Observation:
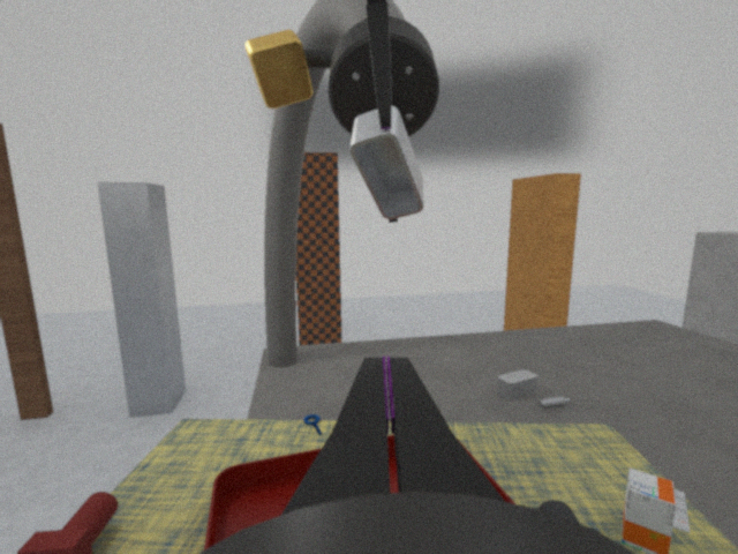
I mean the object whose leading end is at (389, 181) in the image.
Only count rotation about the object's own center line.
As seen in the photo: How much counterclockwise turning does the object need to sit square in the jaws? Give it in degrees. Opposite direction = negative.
-17
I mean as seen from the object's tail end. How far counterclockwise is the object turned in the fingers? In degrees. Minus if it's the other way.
-17
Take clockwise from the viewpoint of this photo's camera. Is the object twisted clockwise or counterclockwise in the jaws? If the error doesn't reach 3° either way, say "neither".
counterclockwise
